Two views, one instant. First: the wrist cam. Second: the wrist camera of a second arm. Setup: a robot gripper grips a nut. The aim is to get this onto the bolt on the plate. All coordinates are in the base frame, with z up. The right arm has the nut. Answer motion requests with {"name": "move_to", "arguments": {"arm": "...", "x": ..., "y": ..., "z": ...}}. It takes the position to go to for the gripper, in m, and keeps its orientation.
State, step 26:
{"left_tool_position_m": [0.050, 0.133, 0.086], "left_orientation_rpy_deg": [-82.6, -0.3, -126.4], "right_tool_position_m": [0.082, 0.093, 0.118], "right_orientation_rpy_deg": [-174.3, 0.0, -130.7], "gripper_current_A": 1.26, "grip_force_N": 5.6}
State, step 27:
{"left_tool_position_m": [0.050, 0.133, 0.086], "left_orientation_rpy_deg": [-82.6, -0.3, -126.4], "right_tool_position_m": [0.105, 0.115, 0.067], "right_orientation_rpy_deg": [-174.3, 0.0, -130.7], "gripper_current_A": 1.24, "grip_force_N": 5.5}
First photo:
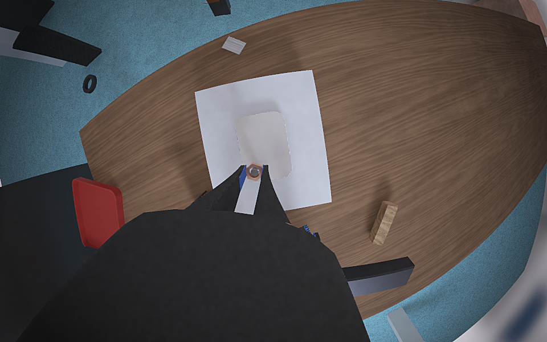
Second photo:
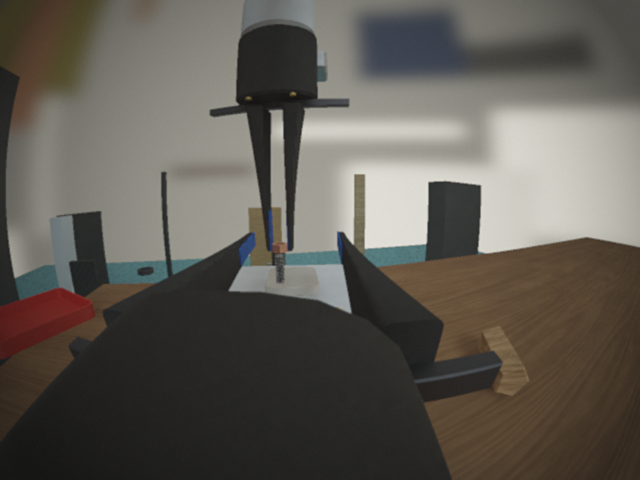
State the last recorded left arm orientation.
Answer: [-82.6, -0.3, -126.4]
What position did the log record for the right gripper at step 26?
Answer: [0.082, 0.093, 0.118]
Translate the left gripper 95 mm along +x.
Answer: {"name": "move_to", "arguments": {"arm": "left", "x": 0.145, "y": 0.133, "z": 0.086}}
